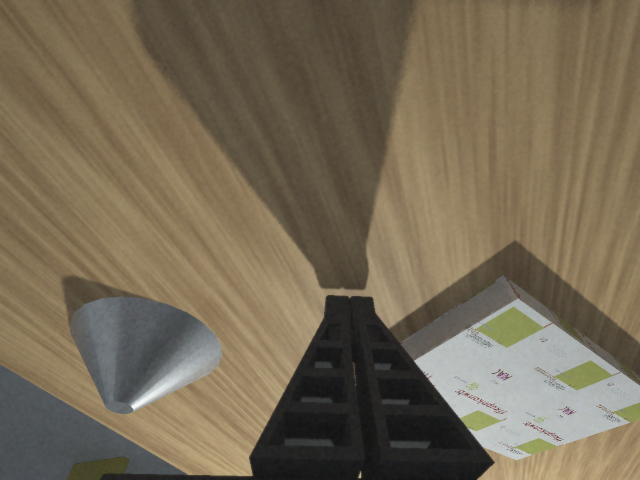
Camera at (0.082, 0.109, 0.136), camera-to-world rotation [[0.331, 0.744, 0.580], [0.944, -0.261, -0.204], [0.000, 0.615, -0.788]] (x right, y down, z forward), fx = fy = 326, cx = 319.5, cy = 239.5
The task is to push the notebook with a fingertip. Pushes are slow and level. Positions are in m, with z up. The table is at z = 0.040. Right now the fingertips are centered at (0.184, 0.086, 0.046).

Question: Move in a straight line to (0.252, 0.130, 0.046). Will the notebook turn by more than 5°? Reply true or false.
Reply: false

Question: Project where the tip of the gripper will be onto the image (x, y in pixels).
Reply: (469, 369)

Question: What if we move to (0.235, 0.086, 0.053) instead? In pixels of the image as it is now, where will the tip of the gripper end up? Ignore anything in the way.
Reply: (378, 382)

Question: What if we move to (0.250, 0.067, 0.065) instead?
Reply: (352, 426)
